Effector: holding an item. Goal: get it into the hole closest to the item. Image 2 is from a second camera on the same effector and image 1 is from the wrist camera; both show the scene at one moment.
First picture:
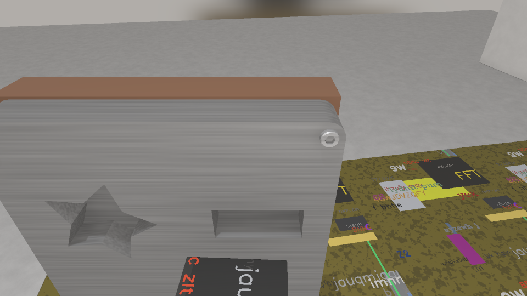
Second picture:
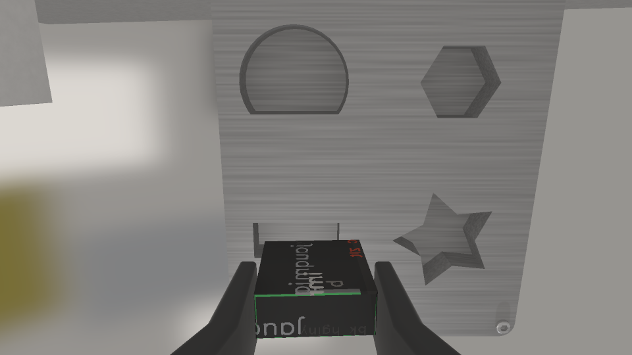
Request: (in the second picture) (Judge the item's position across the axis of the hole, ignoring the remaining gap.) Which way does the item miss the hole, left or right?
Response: right
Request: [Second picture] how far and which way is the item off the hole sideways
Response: 6.5 mm right
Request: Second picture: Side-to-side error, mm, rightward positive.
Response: 6.5 mm
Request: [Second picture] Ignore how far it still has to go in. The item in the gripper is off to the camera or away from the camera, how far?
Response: To the camera, 2.6 mm.
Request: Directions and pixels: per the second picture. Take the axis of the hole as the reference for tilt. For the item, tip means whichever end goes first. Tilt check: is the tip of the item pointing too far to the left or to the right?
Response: left
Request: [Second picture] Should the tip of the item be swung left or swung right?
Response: It should be swung right.
